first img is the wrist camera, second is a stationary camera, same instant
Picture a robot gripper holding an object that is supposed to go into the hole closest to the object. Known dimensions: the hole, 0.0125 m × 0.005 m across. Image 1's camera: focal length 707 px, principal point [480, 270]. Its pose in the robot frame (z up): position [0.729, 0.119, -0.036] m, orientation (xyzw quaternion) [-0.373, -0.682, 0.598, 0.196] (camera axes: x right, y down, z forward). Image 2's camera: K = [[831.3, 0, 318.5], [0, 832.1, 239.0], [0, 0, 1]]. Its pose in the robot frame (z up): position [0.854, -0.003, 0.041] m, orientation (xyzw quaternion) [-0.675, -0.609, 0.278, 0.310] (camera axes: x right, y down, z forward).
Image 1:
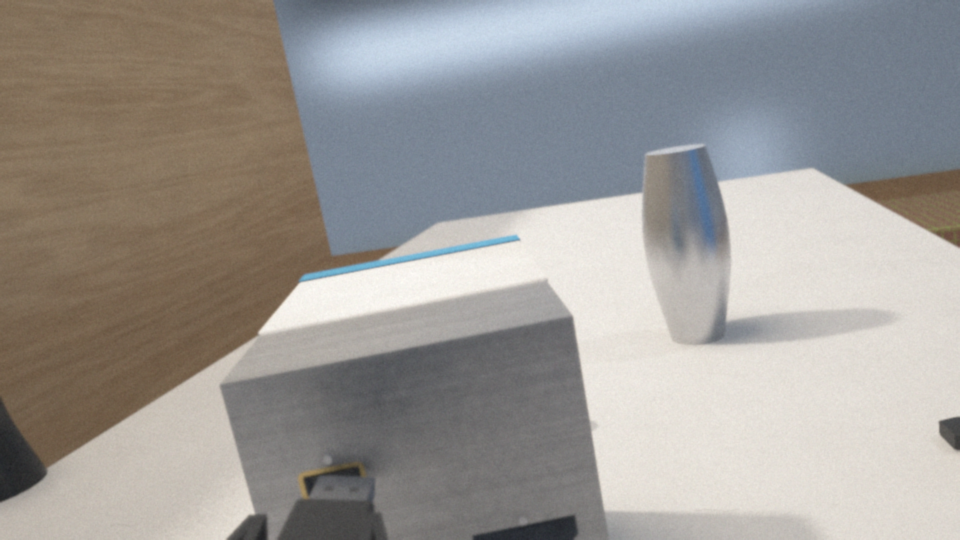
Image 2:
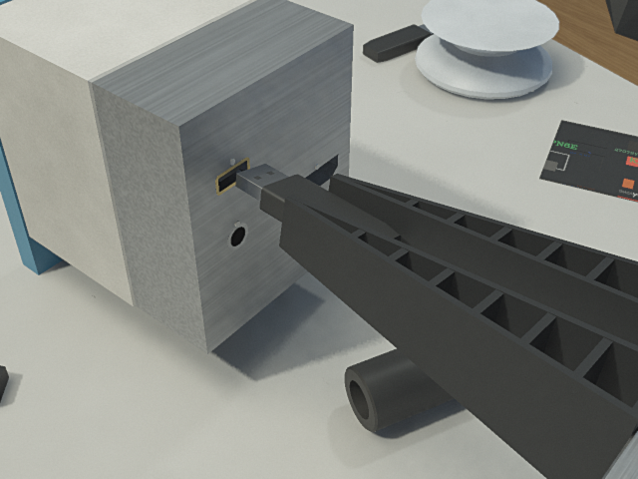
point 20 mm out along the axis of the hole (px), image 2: [283, 202]
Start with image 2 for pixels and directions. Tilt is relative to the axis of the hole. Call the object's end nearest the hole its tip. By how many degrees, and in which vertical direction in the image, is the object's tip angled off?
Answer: 2° up
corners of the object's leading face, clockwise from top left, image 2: [236, 173], [265, 162], [264, 176], [234, 186]
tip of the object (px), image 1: [347, 485]
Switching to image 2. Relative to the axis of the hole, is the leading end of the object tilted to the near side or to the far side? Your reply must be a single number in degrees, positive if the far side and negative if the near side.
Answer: 4
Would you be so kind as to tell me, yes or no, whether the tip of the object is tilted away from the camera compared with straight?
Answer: Yes
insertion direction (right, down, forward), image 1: [-0.07, -0.20, 0.98]
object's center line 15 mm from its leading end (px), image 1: [332, 524]
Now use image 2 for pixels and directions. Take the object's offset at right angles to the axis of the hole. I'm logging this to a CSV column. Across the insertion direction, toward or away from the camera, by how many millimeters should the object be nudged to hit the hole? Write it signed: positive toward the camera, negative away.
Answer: 2
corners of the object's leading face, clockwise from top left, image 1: [318, 475], [375, 476], [375, 495], [319, 494]
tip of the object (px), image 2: [250, 174]
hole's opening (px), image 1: [333, 481]
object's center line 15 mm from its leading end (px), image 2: [285, 195]
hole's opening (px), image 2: [233, 176]
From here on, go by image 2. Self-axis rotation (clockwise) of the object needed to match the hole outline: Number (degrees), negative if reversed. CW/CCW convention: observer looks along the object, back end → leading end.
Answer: -12
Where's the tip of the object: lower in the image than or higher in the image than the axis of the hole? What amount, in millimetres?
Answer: higher, 3 mm
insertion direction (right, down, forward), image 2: [-0.78, -0.41, 0.48]
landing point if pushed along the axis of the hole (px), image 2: [241, 169]
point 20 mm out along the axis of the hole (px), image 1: [319, 532]
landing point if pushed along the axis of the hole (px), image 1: [349, 477]
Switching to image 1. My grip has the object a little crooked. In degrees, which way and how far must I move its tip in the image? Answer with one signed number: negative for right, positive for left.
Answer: 4°
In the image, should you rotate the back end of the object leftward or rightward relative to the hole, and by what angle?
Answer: Rightward, 4°
